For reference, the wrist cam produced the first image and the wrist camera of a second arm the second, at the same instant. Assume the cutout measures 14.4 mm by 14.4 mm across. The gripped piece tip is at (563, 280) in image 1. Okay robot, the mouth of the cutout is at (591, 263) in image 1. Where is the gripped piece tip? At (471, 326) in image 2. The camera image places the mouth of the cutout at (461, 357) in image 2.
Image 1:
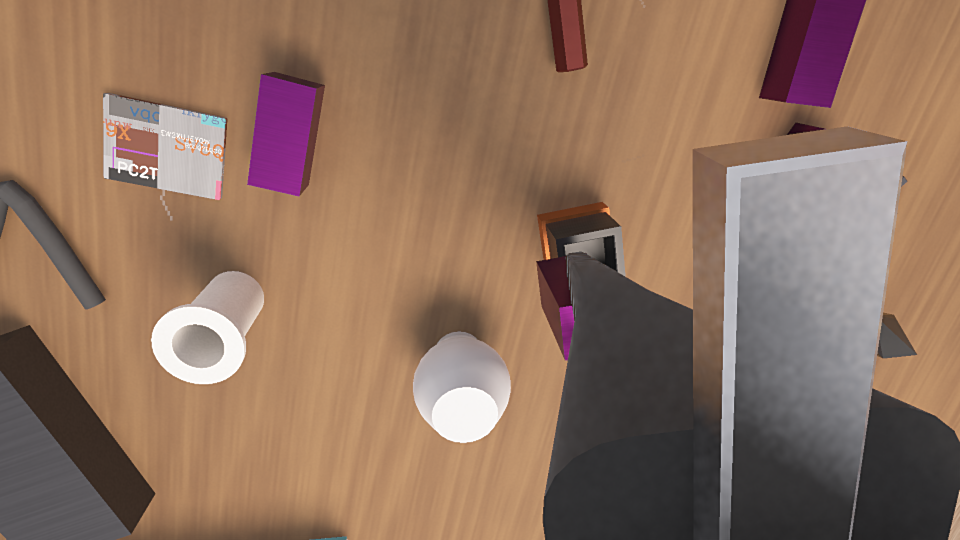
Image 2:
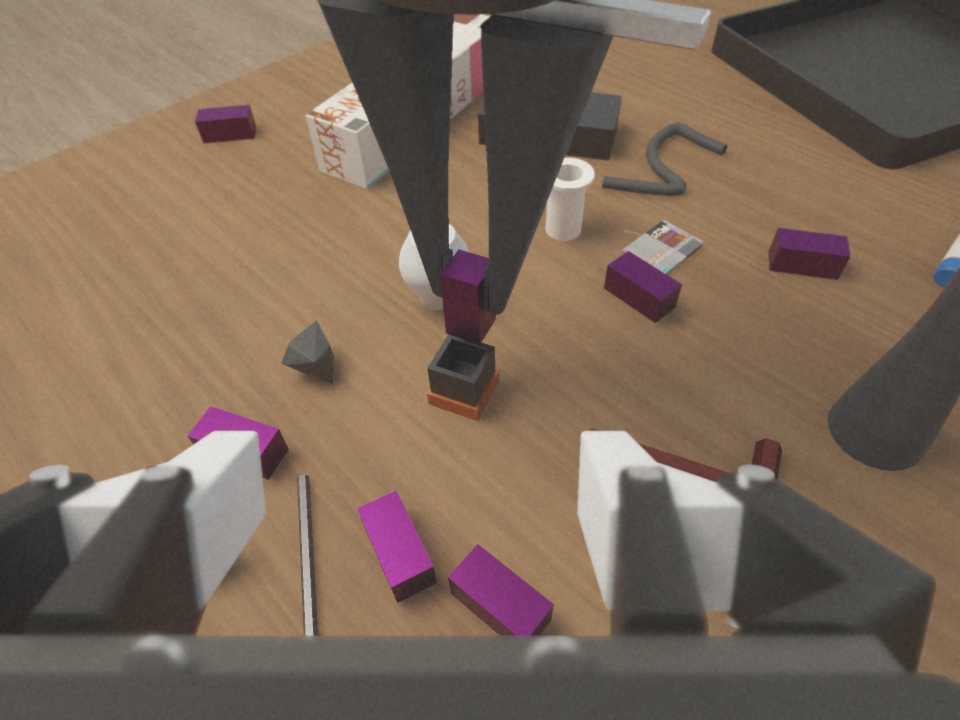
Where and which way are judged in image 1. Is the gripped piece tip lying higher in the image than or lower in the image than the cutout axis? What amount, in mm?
lower, 2.0 mm
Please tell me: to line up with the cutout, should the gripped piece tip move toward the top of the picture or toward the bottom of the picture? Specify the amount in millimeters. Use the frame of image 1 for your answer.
up, 2.0 mm
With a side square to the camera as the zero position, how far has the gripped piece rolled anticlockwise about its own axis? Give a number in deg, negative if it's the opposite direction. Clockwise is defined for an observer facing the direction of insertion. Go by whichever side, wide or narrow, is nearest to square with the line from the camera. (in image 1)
-22
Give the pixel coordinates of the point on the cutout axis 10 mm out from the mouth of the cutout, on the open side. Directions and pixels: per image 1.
(601, 276)
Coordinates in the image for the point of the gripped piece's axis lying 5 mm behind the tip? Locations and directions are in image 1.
(567, 287)
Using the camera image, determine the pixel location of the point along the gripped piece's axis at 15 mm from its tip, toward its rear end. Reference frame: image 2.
(469, 297)
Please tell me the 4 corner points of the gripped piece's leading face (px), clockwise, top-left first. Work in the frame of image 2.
(462, 308), (495, 319), (479, 345), (445, 333)
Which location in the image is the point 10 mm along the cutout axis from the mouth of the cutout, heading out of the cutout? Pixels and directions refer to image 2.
(460, 339)
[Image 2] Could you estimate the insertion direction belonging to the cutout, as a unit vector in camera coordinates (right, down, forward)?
[0.03, 0.63, 0.78]
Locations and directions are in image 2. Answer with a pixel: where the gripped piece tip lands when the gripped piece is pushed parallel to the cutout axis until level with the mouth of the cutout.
(471, 338)
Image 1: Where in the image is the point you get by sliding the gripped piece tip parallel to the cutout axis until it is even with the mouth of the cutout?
(558, 271)
